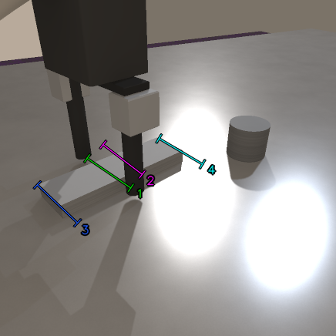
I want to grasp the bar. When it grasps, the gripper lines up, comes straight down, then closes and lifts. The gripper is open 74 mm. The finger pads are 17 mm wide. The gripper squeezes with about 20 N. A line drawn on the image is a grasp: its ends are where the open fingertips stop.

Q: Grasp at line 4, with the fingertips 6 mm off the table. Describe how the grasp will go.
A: A finger catches its edge, and pushes it aside.
